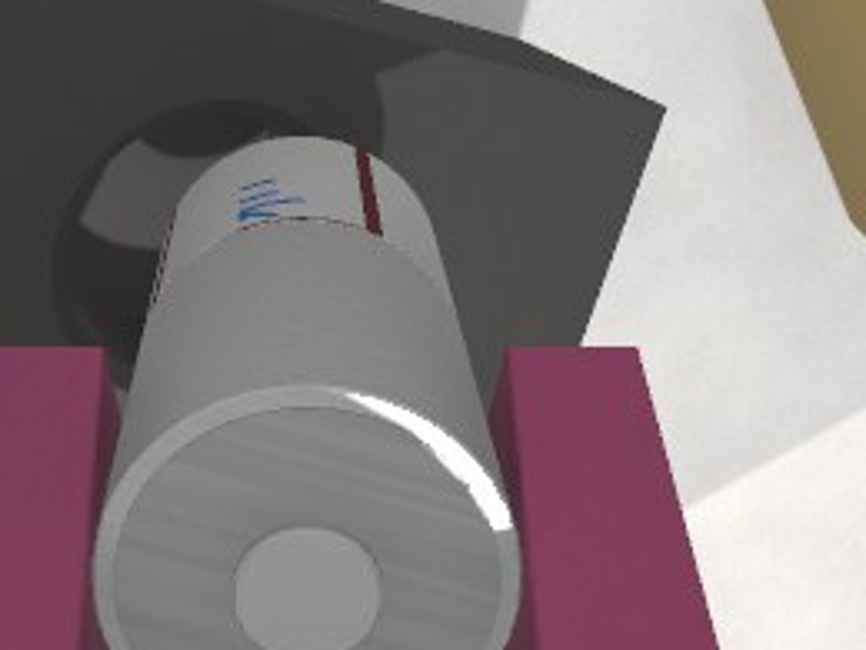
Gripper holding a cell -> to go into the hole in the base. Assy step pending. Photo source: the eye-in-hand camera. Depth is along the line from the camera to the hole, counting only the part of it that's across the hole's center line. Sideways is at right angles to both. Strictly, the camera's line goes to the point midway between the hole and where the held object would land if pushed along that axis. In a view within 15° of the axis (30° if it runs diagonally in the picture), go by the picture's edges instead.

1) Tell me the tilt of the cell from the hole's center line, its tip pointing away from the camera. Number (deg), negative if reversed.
17
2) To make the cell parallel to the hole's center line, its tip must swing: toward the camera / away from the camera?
Toward
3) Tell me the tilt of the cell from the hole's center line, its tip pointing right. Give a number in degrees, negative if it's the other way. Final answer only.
16
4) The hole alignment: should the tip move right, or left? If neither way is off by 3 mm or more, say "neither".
Left
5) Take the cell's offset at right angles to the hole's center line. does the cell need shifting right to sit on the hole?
no
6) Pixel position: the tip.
(300, 267)
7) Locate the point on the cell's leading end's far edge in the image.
(380, 368)
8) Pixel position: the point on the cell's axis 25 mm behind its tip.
(302, 391)
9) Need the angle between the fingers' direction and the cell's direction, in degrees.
37
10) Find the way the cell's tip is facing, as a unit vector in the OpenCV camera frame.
[0.00, -0.25, 0.97]
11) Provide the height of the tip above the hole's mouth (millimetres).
10
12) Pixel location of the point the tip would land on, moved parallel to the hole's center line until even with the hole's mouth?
(262, 229)
